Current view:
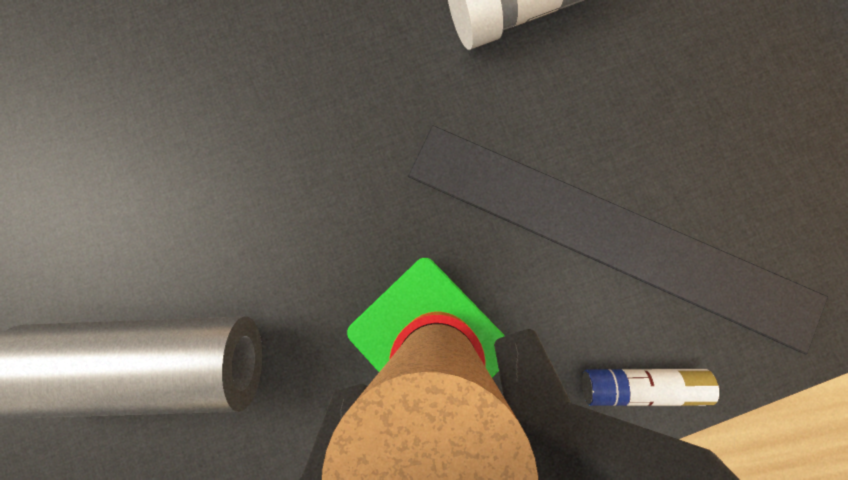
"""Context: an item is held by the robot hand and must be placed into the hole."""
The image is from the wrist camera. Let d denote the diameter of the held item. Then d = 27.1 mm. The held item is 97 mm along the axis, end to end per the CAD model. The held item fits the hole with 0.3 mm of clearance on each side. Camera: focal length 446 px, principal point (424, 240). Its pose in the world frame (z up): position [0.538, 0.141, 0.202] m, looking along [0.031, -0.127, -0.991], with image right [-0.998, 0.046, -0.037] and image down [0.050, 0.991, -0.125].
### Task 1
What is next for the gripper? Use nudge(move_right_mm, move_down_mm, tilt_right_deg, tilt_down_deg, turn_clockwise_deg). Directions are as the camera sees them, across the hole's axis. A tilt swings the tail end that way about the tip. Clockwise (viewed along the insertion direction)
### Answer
nudge(-0.1, -0.2, 0, 0, 0)

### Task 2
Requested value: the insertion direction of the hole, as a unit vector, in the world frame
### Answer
[0.00, 0.00, -1.00]

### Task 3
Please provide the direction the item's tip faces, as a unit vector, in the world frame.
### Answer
[0.00, 0.00, -1.00]

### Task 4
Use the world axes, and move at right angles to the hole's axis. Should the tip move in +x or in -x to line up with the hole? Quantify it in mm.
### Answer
+x, 0.1 mm
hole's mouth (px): (437, 363)
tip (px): (437, 364)
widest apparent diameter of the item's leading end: 82 px
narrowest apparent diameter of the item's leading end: 79 px
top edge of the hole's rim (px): (436, 322)
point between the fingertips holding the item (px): (443, 393)
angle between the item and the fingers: 32 degrees
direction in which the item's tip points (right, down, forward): [0.04, 0.12, 0.99]

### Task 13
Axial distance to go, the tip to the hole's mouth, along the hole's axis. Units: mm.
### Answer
Unclear when looking along the axis: about 0 to 15 mm. A side view would settle it.
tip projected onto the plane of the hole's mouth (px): (437, 364)
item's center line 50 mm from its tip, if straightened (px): (435, 398)
